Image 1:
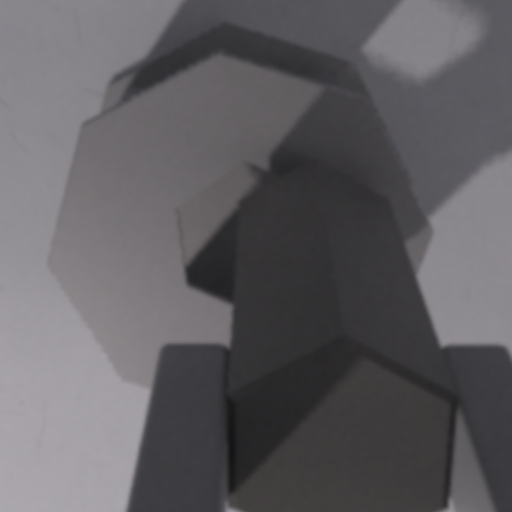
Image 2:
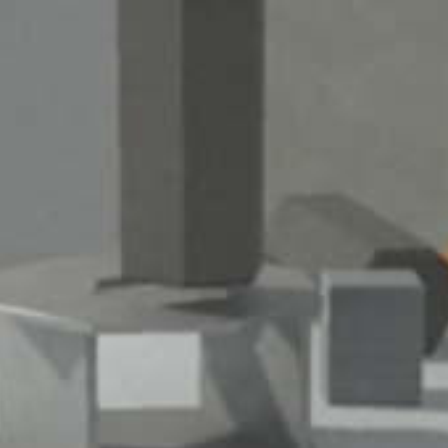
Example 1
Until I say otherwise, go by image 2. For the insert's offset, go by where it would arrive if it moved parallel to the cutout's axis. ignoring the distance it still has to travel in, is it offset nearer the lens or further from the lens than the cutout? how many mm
nearer the lens, 11.2 mm
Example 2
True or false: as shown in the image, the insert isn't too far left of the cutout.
True
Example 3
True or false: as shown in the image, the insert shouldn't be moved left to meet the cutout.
False
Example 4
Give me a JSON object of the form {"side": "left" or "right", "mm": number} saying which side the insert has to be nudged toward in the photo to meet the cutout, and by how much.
{"side": "left", "mm": 7.6}
